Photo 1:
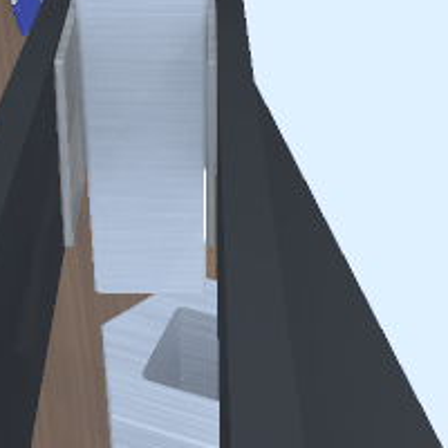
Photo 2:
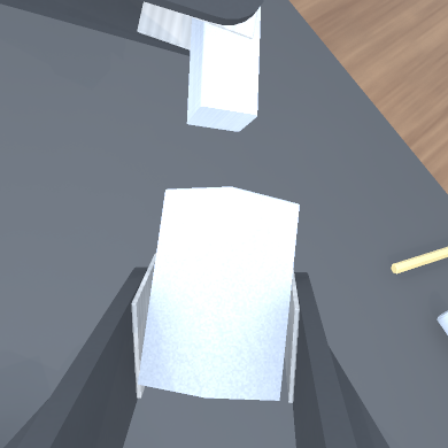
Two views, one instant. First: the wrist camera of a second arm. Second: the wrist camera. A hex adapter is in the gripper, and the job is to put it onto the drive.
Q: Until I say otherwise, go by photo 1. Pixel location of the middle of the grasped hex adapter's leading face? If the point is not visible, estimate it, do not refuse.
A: [206, 353]

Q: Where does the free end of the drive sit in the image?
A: [152, 250]

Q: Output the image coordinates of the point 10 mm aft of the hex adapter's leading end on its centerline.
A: [207, 409]

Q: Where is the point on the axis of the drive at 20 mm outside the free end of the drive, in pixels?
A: [156, 363]

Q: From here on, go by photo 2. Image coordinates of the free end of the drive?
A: [221, 119]

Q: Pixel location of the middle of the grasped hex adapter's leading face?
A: [233, 204]

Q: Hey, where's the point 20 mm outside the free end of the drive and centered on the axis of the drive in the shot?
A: [217, 209]

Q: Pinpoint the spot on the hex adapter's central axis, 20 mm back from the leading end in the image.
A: [221, 302]

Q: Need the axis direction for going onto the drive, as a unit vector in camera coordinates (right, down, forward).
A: [0.03, -0.99, 0.11]

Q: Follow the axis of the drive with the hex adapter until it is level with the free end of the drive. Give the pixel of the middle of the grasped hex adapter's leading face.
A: [237, 111]

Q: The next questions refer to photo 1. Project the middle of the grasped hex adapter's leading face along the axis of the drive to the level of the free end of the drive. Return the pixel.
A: [206, 241]

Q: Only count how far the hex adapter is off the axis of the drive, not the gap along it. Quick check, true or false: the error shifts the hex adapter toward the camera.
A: False

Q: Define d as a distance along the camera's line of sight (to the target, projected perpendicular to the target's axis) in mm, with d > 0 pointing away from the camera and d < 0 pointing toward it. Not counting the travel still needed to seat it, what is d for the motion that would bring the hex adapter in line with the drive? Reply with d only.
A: -1.2

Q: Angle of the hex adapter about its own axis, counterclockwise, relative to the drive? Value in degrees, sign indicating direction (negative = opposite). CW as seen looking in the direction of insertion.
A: 21

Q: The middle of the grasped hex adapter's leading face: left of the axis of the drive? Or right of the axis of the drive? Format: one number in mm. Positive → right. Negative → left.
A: 6.4

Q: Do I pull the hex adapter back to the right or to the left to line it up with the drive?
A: left

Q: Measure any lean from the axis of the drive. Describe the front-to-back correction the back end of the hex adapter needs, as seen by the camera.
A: Leaning away from the camera

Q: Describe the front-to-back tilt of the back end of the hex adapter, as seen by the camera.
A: Leaning toward the camera

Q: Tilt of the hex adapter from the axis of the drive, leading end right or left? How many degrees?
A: Left, 1°
